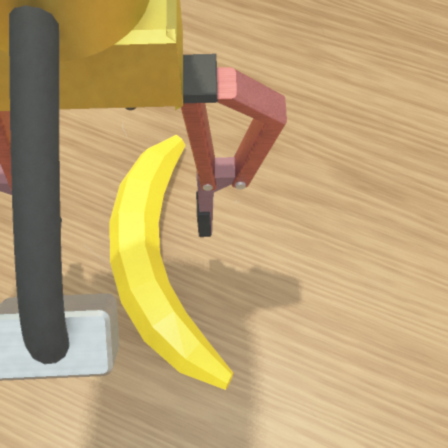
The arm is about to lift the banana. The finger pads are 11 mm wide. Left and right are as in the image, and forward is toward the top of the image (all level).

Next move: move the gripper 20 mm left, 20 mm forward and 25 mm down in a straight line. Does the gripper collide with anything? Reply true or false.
false
